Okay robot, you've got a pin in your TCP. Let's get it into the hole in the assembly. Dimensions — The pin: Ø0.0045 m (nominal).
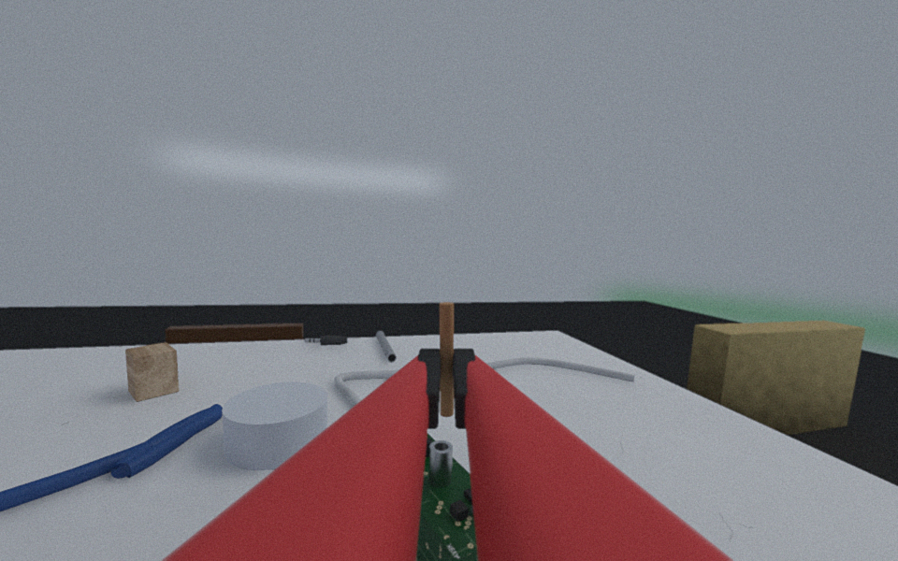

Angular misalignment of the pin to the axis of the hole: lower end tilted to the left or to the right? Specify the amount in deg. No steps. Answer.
2 deg right

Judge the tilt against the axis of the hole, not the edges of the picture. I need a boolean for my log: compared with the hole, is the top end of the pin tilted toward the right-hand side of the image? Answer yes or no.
no

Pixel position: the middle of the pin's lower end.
(446, 413)

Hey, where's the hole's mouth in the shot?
(441, 446)

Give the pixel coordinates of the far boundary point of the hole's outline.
(441, 442)

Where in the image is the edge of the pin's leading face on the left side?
(440, 413)

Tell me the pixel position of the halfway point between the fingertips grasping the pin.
(446, 361)

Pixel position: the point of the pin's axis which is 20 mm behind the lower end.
(446, 356)

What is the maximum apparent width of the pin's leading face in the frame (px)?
13

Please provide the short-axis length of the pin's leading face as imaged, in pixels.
6

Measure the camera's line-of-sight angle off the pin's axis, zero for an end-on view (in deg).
63

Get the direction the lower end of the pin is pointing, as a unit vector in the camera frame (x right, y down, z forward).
[0.00, 0.99, 0.13]

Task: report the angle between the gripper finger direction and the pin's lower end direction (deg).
90

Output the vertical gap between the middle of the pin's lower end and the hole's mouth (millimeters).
11.9

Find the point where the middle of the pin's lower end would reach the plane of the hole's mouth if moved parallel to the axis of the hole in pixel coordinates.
(445, 446)

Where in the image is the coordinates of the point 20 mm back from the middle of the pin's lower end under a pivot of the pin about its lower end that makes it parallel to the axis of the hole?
(449, 356)

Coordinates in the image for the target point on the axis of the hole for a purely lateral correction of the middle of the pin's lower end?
(442, 413)

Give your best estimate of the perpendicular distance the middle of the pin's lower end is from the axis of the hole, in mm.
1.4
